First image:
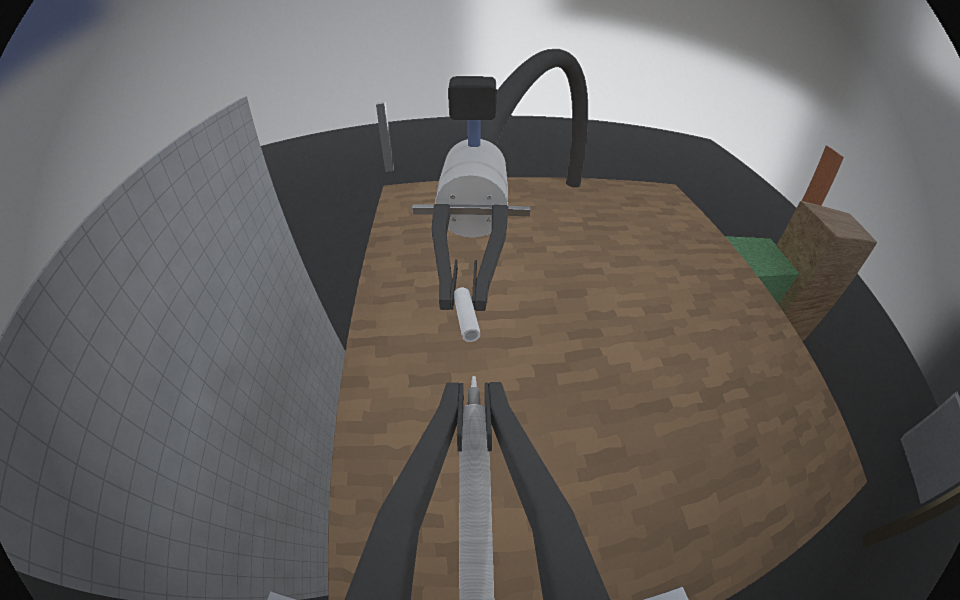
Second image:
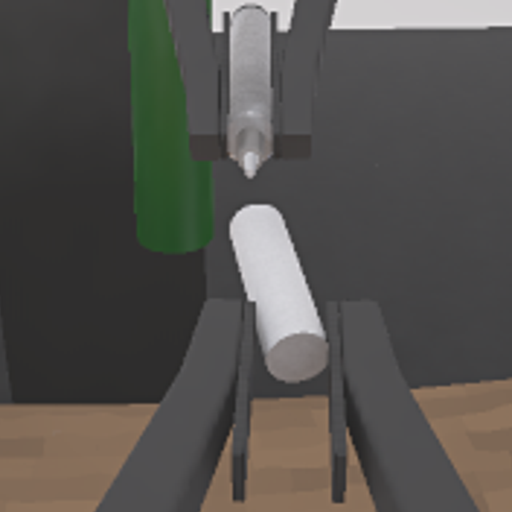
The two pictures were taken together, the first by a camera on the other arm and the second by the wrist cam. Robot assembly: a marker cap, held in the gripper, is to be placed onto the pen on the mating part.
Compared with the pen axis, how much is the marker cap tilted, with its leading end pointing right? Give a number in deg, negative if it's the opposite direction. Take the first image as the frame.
10
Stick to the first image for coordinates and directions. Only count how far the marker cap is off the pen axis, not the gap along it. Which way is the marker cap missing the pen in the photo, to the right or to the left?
It's missing it to the left.
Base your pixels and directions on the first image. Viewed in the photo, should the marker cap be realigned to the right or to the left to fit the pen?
Right
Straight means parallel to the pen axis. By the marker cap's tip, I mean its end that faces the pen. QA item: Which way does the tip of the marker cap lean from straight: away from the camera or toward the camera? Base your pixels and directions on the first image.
The tip leans 6° toward the camera.
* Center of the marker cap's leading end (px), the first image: (471, 335)
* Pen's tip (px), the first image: (473, 377)
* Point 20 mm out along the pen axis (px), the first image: (473, 348)
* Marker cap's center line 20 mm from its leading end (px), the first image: (466, 314)
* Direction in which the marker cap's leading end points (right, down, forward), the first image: [0.19, 0.62, -0.76]
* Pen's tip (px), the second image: (250, 173)
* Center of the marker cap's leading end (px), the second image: (256, 226)
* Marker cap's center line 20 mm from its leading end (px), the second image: (274, 284)
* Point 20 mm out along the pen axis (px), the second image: (250, 212)
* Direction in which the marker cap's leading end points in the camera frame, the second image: [-0.19, -0.40, 0.90]
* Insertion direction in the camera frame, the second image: [-0.02, -0.31, 0.95]
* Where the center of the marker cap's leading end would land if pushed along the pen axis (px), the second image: (255, 168)
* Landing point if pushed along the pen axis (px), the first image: (471, 376)
